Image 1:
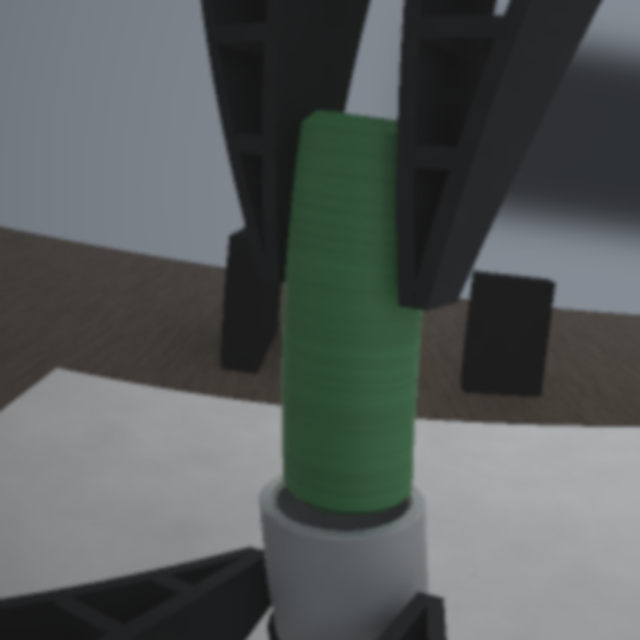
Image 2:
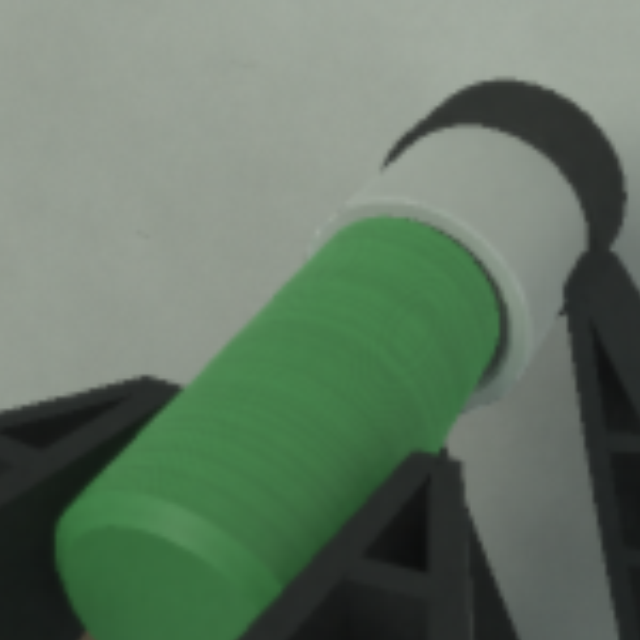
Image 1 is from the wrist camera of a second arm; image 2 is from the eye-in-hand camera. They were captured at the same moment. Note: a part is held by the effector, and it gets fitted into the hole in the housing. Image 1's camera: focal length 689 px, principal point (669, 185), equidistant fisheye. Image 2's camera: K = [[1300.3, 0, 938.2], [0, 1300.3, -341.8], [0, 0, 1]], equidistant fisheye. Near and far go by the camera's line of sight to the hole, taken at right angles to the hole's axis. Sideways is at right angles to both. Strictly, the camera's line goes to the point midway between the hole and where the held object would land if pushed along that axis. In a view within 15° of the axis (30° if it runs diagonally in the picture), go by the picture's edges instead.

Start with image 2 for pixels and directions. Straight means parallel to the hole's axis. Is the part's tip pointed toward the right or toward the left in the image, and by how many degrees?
Toward the left, 2°

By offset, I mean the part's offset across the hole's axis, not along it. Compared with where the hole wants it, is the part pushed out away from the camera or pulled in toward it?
Pulled in

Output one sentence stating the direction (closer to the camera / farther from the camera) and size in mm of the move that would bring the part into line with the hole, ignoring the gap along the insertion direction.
Move it 1.4 mm farther from the camera.

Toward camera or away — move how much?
1.4 mm away from the camera.

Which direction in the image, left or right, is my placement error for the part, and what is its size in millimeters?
Left, 1.1 mm

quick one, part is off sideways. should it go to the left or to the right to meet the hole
to the right
